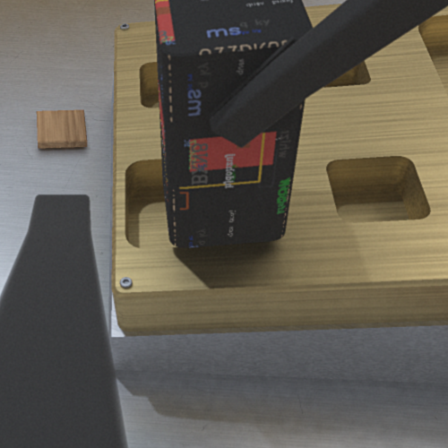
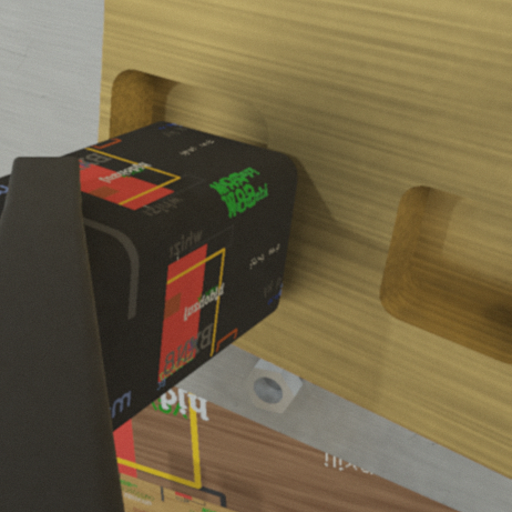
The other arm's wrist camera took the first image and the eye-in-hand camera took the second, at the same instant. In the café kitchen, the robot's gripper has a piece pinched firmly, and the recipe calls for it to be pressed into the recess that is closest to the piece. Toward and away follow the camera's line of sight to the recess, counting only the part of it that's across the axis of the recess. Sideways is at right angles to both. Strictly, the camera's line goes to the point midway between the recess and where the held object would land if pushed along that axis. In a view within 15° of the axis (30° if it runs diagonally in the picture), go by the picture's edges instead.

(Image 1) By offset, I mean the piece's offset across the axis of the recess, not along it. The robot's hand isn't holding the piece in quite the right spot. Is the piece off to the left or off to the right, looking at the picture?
It's off to the right.
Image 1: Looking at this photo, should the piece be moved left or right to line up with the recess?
It should be moved left.
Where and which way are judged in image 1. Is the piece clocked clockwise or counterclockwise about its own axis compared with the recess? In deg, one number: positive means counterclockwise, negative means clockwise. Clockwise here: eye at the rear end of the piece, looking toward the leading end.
2
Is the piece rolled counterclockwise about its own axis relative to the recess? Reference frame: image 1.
Yes
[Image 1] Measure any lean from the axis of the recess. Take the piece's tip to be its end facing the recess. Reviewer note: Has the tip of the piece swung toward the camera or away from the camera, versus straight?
The tip has swung 3° toward the camera.
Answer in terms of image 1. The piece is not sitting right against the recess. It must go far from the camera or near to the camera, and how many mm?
Far from the camera, by 5.5 mm.
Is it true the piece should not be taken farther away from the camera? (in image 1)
No
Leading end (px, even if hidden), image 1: [220, 204]
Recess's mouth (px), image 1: [184, 199]
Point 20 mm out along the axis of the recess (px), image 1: [184, 163]
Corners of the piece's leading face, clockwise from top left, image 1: [163, 172], [266, 163], [285, 239], [171, 248]
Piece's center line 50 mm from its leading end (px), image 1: [225, 97]
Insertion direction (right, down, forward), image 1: [0.13, 0.61, 0.78]
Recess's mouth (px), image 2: [179, 171]
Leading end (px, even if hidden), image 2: [213, 215]
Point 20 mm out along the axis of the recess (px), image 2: [131, 195]
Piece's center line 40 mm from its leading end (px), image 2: [114, 268]
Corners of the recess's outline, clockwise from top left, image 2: [112, 63], [272, 108], [247, 283], [104, 222]
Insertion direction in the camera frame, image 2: [0.66, -0.31, 0.68]
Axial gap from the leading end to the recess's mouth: 0.35 cm
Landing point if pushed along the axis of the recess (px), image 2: [220, 211]
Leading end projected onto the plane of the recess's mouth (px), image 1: [220, 210]
